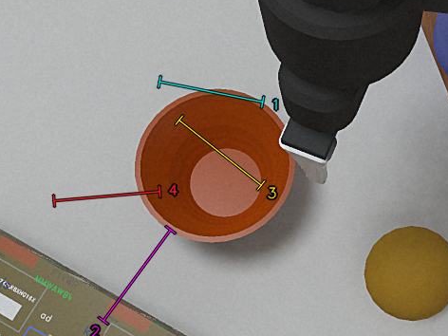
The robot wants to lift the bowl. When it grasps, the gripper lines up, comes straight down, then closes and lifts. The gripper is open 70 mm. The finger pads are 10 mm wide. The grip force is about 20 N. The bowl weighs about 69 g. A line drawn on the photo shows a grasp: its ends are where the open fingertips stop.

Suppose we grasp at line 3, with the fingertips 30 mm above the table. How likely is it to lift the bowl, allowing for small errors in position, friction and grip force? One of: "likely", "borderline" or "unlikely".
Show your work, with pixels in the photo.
Open fingertips: (179, 120) and (261, 185)
Way in: a finger hits the bowl at (174, 104).
Answer: unlikely
